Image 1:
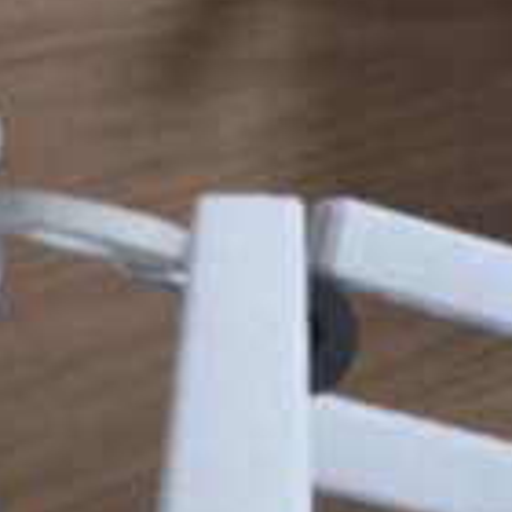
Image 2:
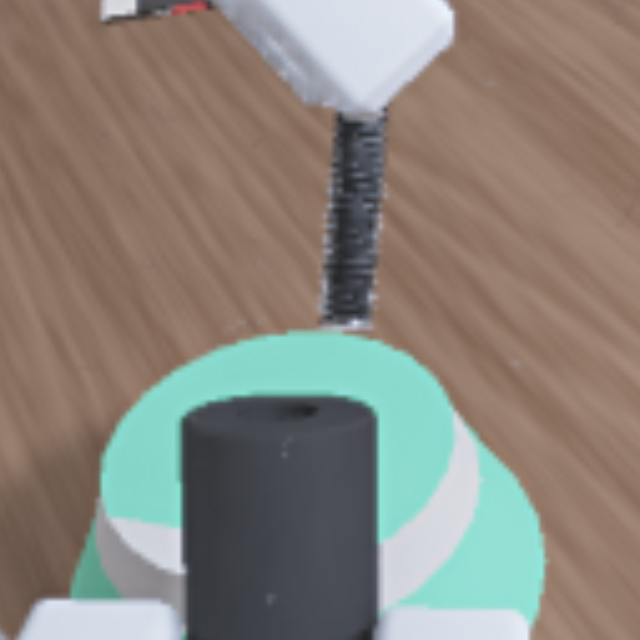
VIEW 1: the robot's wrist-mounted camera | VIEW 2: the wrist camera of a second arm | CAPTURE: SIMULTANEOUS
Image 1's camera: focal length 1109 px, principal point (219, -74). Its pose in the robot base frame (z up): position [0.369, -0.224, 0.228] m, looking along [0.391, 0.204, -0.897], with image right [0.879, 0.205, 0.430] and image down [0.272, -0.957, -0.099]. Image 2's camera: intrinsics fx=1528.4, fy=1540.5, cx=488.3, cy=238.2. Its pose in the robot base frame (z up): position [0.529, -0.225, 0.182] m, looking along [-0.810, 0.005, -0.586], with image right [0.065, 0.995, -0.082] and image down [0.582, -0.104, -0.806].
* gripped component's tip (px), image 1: (175, 272)
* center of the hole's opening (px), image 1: (298, 333)
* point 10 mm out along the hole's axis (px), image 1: (300, 337)
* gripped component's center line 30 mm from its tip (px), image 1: (79, 226)
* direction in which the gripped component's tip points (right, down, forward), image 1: [0.28, 0.42, 0.86]
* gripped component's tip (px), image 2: (345, 327)
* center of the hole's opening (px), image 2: (278, 411)
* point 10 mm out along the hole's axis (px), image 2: (275, 277)
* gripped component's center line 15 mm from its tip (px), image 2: (359, 152)
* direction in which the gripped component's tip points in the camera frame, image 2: [-0.06, 0.99, -0.16]
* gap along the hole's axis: 0.004 m
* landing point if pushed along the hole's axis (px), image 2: (346, 369)
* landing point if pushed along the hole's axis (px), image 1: (177, 272)
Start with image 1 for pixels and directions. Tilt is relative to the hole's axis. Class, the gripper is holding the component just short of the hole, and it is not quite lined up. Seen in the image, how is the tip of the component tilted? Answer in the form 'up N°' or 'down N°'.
down 7.4°
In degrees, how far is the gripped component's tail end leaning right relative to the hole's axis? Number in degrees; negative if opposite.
-13.7
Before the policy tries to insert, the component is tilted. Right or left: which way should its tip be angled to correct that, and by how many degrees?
Left, 13.7 degrees
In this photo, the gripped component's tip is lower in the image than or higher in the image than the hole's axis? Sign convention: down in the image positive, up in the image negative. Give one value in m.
-0.007
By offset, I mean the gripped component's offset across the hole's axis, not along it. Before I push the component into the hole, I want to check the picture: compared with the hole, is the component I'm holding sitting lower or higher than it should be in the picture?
higher
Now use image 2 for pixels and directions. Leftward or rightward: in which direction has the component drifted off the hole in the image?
Rightward
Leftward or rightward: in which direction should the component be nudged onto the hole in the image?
Leftward
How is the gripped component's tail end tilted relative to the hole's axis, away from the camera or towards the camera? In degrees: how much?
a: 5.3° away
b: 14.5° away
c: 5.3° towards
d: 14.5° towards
b
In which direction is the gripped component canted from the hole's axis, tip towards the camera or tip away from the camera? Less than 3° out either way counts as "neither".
towards
